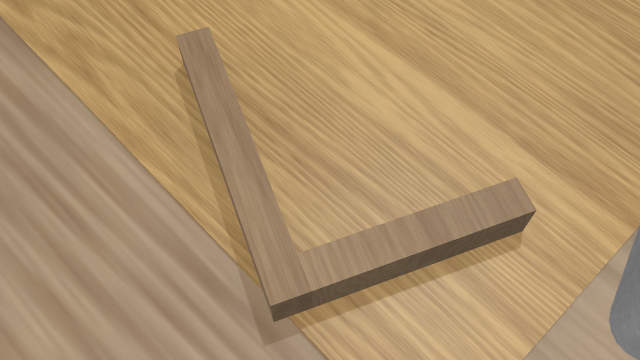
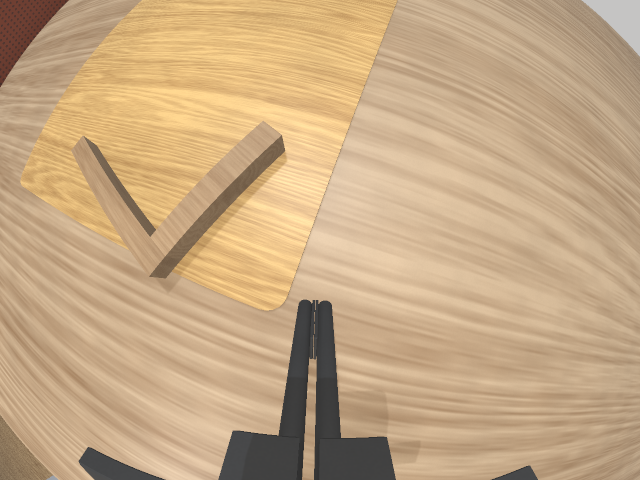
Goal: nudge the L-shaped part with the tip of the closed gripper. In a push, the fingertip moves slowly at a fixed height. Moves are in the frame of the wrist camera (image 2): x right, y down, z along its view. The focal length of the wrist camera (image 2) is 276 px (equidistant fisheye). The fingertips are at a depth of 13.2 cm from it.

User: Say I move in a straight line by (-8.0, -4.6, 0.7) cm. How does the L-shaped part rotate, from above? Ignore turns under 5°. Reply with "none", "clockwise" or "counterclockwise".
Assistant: none

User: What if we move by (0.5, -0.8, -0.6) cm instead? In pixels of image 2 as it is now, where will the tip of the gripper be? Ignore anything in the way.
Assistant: (326, 295)

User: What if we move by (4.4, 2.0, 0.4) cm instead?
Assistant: (397, 341)

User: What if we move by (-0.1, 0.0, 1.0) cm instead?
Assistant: (313, 304)

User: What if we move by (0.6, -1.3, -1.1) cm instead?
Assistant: (327, 286)
